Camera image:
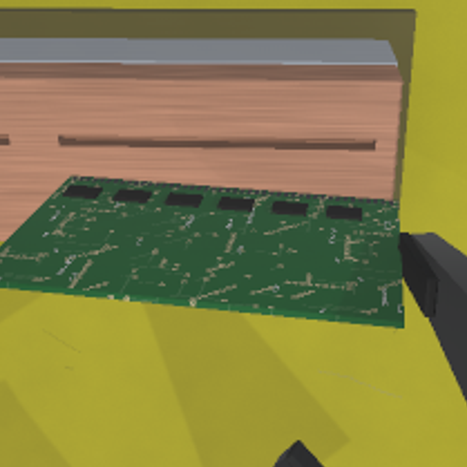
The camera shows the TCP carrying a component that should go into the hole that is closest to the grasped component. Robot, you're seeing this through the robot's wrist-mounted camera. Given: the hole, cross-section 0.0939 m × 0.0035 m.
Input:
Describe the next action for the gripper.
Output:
Swing the component's back end 6° right and 2° away from the camera, pivoting on its leading end. Move the component 6.5 mm left and 5.7 mm towards the camera. Then guide it straight in.
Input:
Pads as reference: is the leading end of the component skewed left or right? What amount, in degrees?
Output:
Right, 12°
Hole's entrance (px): x=214, y=142
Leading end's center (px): x=229, y=189
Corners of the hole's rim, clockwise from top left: x=59, y=134, x=374, y=139, x=373, y=150, x=60, y=145
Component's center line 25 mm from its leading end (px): x=213, y=224
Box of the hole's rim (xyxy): [59, 134, 374, 150]
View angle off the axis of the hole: 21°
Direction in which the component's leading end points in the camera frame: [0.19, -0.37, 0.91]
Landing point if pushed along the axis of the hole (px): x=233, y=164
